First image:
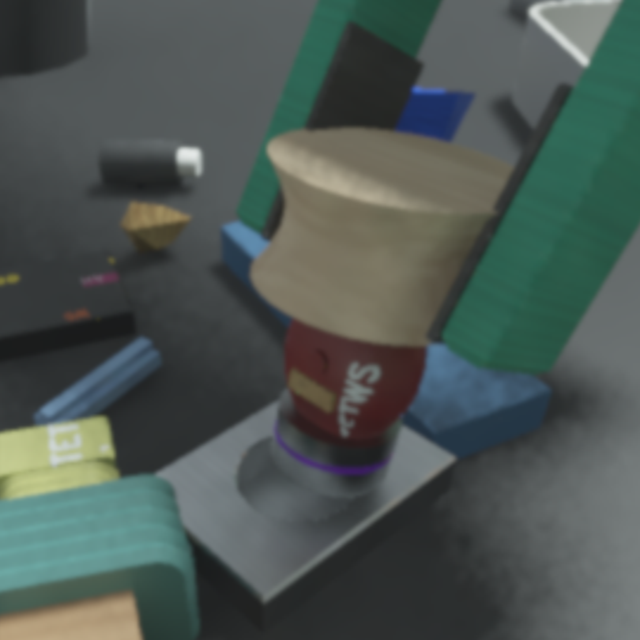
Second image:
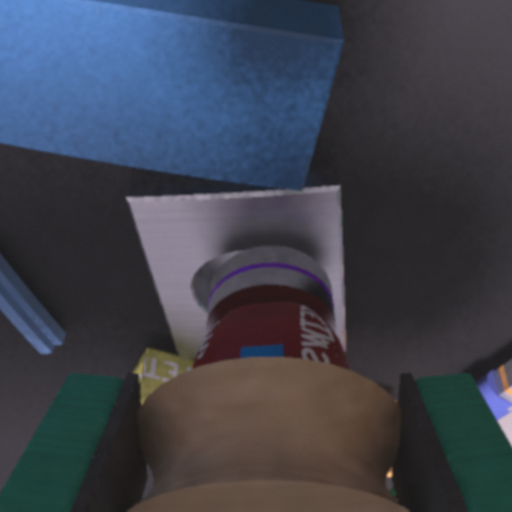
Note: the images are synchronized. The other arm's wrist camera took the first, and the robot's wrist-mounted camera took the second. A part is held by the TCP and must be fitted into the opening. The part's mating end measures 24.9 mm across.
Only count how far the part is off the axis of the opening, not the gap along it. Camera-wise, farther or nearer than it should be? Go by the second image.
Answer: Nearer

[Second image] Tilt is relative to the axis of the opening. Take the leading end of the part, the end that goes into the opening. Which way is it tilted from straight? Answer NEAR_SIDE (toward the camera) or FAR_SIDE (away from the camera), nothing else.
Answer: FAR_SIDE

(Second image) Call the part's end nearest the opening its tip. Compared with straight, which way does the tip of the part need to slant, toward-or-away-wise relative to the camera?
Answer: Toward the camera

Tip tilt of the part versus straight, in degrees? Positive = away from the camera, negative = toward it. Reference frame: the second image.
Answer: +11°

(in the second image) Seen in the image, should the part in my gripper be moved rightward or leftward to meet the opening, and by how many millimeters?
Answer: Leftward, 4 mm

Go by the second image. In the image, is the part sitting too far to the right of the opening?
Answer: Yes
